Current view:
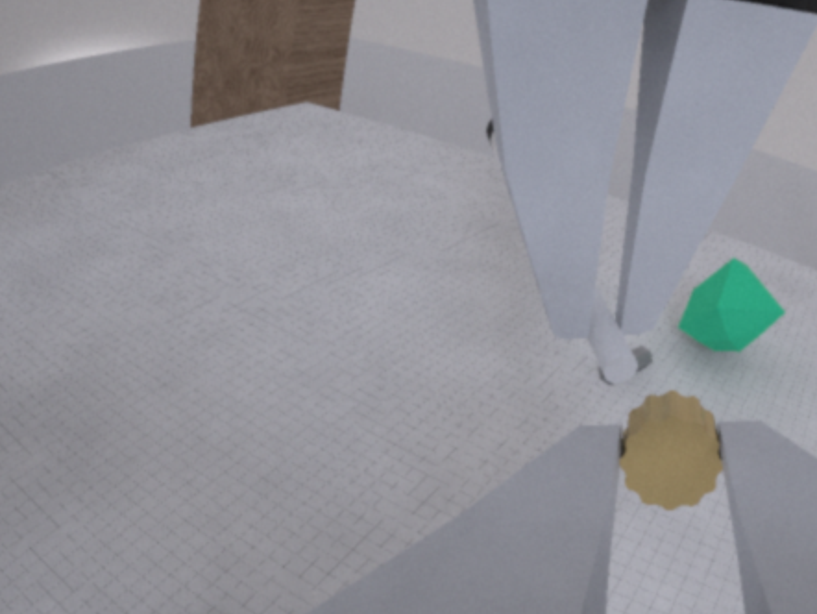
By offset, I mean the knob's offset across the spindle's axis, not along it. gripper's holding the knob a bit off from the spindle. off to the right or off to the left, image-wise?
to the right

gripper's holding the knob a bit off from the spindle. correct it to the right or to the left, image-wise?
to the left

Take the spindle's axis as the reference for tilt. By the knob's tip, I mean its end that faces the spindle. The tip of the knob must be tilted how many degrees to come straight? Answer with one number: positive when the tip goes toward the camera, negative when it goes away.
+33°

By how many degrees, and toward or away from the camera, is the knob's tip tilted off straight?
33 degrees, away from the camera.

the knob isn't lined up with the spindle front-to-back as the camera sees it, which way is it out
forward, toward the camera

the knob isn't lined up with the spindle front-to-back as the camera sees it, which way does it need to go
back, away from the camera

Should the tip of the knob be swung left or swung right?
It should be swung left.

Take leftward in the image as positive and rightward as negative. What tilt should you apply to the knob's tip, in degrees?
10°
